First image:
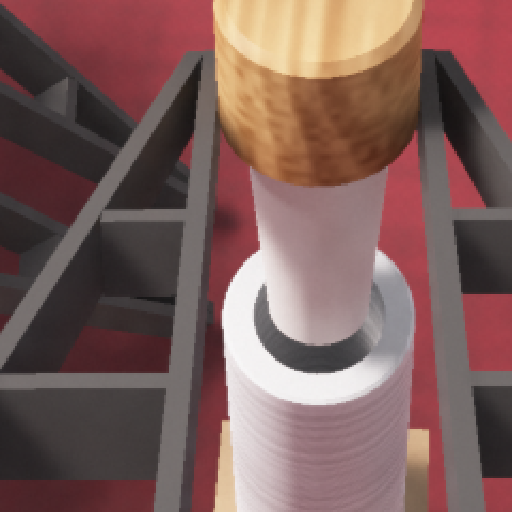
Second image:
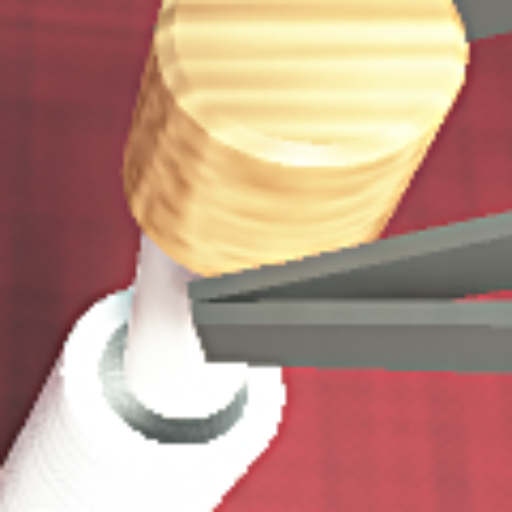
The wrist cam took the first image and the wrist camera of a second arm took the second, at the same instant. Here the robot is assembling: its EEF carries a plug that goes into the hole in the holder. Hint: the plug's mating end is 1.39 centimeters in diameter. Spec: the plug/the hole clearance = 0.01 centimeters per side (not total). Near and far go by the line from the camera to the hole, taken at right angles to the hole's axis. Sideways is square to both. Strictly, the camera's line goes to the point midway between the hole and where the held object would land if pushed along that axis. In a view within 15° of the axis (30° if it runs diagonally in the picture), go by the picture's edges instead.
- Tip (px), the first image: [319, 302]
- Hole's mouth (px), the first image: [319, 313]
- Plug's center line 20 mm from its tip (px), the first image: [318, 180]
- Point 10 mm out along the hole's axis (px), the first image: [318, 265]
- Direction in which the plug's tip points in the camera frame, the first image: [-0.01, 0.78, 0.63]
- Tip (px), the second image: [182, 366]
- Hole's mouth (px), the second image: [173, 378]
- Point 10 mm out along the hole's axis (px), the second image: [208, 326]
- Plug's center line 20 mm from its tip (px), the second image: [227, 251]
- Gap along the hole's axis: 2.4 mm
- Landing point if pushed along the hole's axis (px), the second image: [174, 378]
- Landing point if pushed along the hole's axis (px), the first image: [319, 314]
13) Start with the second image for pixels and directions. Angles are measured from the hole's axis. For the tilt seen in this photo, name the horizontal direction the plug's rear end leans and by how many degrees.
Left, 6°
